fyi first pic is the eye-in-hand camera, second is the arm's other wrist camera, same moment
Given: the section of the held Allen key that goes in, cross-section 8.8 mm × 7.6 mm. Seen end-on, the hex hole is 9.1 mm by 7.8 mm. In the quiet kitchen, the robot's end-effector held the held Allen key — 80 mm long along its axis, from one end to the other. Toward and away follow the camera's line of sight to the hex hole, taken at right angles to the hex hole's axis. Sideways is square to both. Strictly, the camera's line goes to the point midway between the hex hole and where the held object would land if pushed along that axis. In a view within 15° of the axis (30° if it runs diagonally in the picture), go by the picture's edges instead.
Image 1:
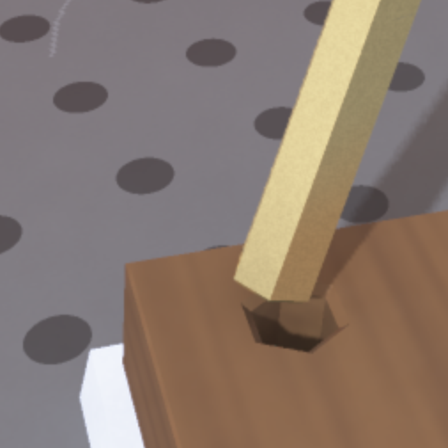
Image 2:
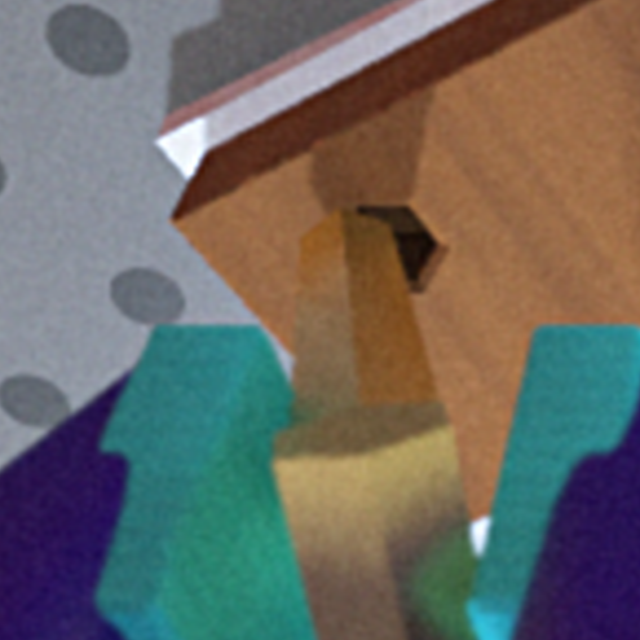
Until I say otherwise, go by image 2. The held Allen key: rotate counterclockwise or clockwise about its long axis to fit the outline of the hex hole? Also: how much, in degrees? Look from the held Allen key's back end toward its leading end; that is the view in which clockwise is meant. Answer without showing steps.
24° counterclockwise

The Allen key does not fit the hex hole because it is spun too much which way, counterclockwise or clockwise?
clockwise

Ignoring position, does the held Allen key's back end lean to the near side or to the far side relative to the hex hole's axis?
Near side

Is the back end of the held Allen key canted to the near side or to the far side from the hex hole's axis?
Near side

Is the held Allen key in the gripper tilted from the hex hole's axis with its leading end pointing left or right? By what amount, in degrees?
4° left

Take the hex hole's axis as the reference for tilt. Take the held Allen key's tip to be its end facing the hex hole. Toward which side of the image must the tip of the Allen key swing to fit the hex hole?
Right

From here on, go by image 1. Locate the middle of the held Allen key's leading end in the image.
(271, 284)

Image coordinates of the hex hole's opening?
(295, 313)

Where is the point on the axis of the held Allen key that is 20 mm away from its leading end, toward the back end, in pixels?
(338, 104)

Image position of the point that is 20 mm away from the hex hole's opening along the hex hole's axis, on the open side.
(313, 154)

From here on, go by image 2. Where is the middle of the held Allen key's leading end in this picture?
(350, 253)

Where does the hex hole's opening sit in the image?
(387, 248)

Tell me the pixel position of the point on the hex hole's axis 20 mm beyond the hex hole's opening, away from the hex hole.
(358, 364)

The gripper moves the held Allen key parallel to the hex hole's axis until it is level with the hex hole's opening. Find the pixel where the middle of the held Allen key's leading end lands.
(353, 241)

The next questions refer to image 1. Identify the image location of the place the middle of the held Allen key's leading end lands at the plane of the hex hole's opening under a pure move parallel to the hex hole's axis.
(269, 302)
